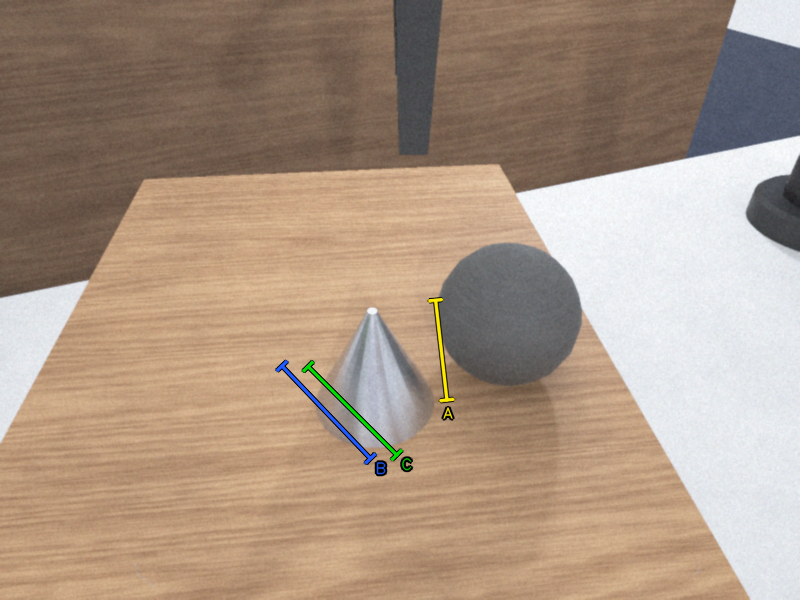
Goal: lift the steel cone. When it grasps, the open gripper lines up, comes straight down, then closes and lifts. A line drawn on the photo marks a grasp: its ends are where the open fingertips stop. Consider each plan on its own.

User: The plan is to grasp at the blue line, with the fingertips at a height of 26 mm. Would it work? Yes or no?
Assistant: No

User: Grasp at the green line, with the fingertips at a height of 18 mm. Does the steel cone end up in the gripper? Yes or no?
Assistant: No

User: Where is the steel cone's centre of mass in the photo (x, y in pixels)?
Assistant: (374, 378)
